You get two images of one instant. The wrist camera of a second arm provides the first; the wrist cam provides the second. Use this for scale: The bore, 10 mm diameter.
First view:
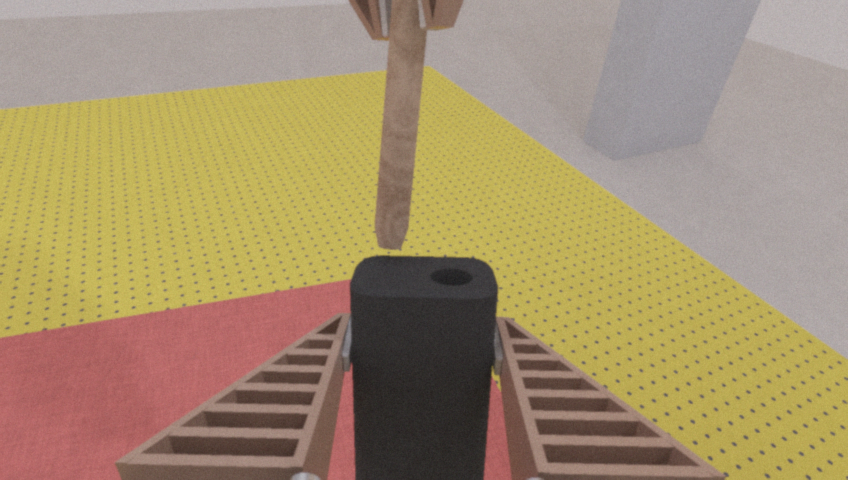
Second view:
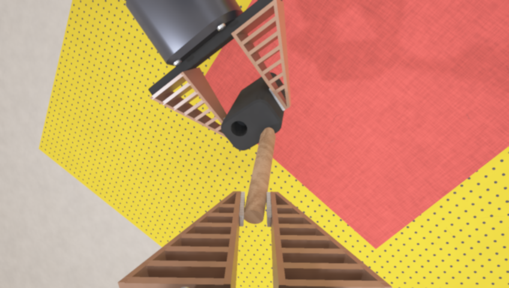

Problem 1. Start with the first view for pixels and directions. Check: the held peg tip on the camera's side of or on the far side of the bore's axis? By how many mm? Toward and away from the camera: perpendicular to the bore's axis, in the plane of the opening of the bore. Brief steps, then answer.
The first view: tip at (389, 246), bore at (451, 276)
The second view: tip at (269, 131), bore at (239, 128)
Let g be the gap along the axis, d the offset away from the first view's camera, and s the offset to the right in the first view
s ≈ -15.0 mm
In the first view it looks 6.7 mm out along the axis: 0.92 g + 0.39 d + 0.03 s = 6.7
In the second view it looks 16.2 mm across the axis (right is positive): 0.86 d - 0.5 s = 16.2
Solving: g = 3.5 mm, d = 10.1 mm
Answer: 10.1 mm to the far side

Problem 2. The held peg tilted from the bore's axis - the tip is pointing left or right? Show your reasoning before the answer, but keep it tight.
Tip at (389, 246)
50 mm back along its center line: (408, 34)
If it were straight, that would be at (389, 30)
The difference has a component of 17.5 px right
At about 4.5 px/mm, that's 17.5 / 4.5 = 3.9 mm
Its back end leans asin(3.9 / 50) = 4° that way, so its tip points left
Answer: left

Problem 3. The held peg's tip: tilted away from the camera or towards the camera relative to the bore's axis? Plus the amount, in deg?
7° towards

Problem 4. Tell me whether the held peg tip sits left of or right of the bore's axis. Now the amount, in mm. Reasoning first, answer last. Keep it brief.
Tip at (389, 246), bore at (451, 276)
Gap along the axis ≈ 3.5 mm
Pushed straight in, it lands at (389, 259)
Its miss has a component of 62.0 px left
Scale that way ≈ 4.13 px/mm
Offset = 62.0 / 4.13 = 15.0 mm
Answer: 15.0 mm left
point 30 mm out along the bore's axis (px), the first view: (456, 147)
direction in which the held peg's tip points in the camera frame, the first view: [-0.10, 0.97, 0.22]
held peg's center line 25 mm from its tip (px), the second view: (263, 159)
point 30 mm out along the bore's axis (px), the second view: (227, 154)
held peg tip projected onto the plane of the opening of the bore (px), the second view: (269, 129)
